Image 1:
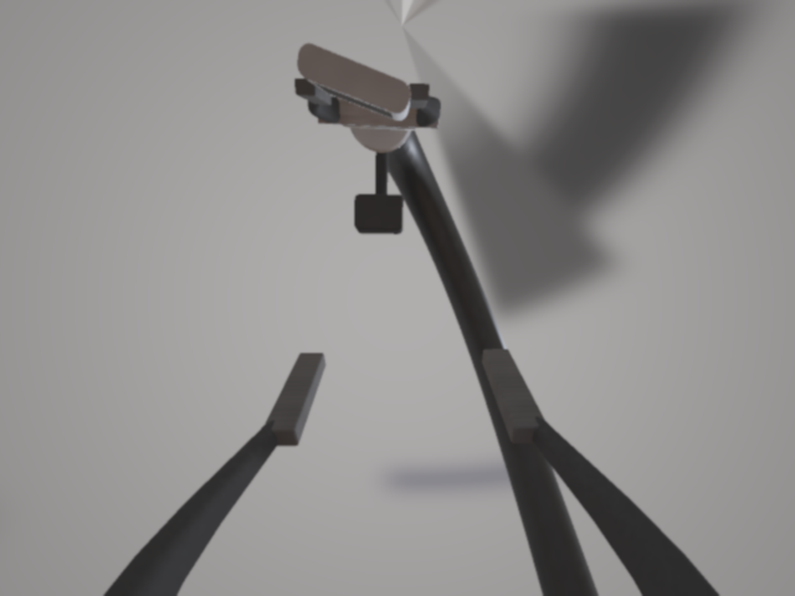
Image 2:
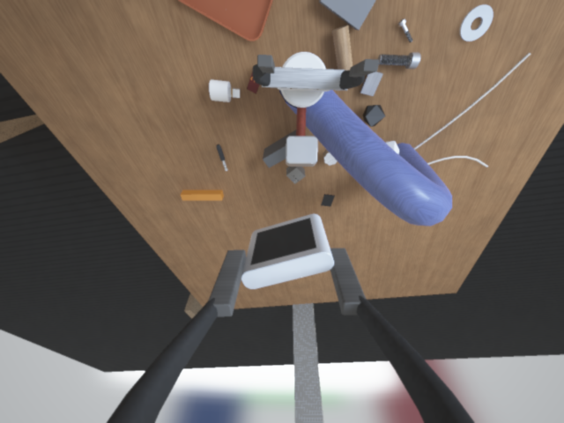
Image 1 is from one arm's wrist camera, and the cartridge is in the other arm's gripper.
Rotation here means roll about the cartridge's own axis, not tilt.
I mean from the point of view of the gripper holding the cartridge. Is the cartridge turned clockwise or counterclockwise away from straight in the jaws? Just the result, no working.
counterclockwise

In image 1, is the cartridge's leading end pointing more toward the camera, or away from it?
toward
